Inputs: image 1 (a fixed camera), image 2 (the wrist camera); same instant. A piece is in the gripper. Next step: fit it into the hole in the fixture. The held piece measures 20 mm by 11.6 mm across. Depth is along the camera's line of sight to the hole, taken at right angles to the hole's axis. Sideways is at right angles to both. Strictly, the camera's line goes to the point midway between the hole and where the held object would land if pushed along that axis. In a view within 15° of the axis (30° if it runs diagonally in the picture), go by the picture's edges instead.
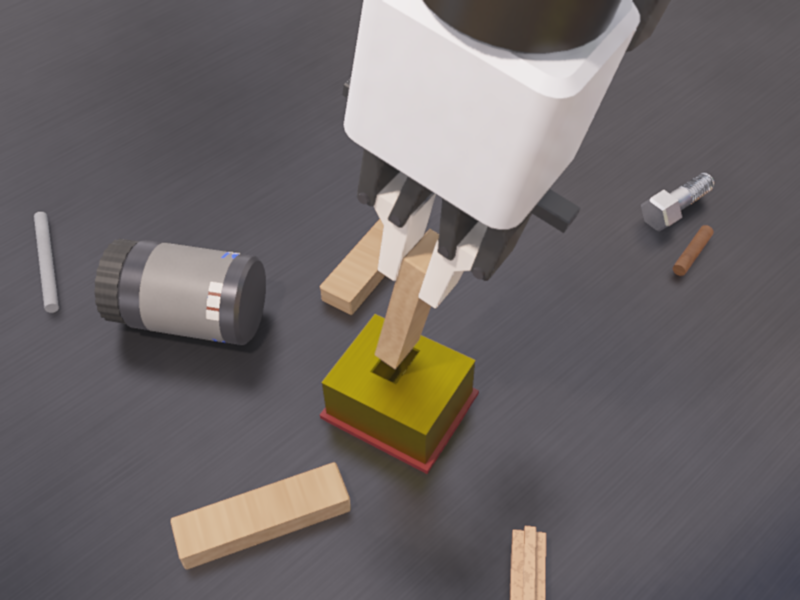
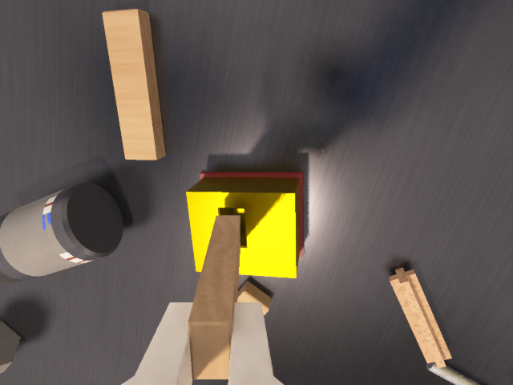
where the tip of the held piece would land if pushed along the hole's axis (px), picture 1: (397,359)
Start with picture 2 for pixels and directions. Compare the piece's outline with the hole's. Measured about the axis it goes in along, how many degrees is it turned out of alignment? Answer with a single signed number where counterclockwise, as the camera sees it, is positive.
-3 degrees
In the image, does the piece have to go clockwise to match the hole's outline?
No.
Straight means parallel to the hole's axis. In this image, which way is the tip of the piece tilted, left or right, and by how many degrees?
Left, 10 degrees
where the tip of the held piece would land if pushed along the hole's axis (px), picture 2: (233,225)
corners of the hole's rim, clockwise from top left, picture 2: (219,208), (243,209), (246,246), (222,245)
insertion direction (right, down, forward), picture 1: [0.02, 0.63, 0.77]
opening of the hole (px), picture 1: (395,361)
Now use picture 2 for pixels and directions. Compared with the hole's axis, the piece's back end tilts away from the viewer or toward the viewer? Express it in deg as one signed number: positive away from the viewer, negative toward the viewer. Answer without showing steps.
-7
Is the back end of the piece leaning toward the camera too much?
Yes
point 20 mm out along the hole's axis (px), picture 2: (221,245)
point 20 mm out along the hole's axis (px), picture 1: (394,335)
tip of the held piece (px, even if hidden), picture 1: (396,348)
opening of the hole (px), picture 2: (232,227)
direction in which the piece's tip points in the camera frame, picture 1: [-0.16, 0.54, 0.82]
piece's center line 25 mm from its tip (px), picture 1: (405,320)
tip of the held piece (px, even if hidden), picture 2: (228,233)
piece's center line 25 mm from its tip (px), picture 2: (224,258)
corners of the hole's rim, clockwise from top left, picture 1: (395,340), (418,350), (395,382), (371,371)
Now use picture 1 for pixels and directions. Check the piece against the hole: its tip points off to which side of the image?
Left
